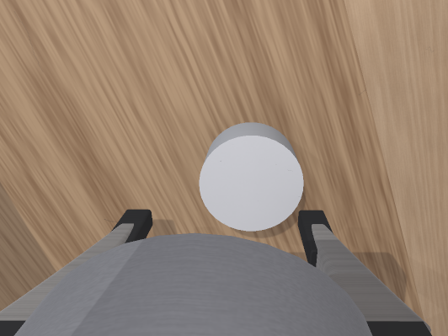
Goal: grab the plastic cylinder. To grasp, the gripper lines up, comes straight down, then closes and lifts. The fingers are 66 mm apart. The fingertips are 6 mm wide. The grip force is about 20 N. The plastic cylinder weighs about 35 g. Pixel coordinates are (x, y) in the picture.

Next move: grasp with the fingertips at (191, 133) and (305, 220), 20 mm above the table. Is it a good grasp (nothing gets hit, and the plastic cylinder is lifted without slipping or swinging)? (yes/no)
yes
